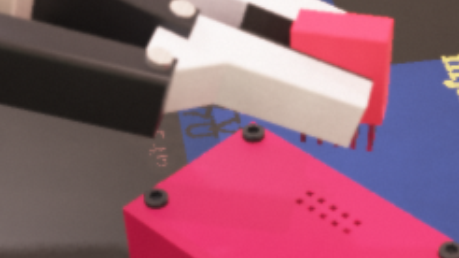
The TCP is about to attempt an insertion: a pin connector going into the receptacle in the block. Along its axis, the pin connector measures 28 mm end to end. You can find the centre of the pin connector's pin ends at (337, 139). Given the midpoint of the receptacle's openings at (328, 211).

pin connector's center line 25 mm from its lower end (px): (342, 36)
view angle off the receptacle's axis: 47°
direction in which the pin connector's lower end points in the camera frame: [-0.01, 0.65, 0.76]
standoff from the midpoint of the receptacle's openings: 19 mm
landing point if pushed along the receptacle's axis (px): (334, 208)
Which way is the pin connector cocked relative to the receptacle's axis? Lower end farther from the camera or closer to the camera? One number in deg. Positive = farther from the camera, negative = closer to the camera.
0
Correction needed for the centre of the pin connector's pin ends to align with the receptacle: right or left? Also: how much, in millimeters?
left, 1 mm
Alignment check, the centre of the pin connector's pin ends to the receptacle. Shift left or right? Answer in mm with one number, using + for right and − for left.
-1
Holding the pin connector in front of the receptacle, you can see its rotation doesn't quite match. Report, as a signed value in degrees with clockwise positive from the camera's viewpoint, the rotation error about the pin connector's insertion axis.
-31 degrees
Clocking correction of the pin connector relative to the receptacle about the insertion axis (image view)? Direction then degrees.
CW 31 deg
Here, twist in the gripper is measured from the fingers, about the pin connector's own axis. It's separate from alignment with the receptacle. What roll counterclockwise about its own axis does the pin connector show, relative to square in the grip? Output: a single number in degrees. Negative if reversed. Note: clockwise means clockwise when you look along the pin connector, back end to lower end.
0
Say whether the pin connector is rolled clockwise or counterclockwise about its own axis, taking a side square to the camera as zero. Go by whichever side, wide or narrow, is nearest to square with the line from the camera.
clockwise
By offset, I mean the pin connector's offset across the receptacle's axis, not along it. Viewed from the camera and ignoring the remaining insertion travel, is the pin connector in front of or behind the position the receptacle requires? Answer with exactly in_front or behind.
behind
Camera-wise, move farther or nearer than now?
Nearer
